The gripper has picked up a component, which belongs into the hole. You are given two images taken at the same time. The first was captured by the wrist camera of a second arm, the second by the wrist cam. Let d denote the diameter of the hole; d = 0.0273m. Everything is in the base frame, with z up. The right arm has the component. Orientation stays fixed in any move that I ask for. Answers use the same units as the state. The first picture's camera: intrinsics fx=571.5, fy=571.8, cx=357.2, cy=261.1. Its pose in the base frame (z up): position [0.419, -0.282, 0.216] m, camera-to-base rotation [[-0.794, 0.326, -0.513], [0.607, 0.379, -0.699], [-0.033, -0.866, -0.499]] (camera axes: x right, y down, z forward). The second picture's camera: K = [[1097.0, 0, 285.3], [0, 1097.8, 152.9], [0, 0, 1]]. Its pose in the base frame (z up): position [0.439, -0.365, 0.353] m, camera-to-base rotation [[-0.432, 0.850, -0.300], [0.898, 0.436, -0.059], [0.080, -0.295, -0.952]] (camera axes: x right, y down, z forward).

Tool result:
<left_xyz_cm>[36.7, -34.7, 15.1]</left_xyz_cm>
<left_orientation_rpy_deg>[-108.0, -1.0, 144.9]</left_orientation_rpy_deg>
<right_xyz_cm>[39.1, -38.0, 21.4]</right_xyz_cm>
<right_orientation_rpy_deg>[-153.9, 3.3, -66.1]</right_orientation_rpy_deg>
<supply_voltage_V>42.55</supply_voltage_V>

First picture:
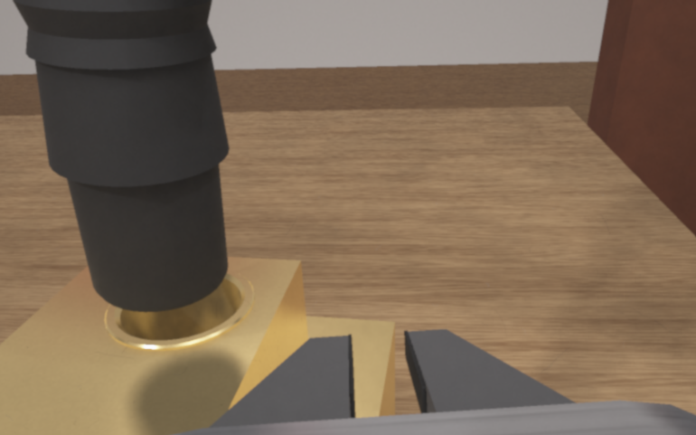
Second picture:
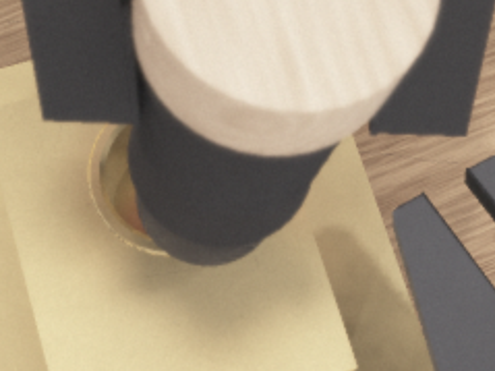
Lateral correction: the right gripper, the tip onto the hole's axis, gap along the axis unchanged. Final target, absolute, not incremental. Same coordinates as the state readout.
[38.6, -39.0, 21.4]
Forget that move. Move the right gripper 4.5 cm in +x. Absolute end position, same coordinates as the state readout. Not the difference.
[43.6, -38.0, 21.4]
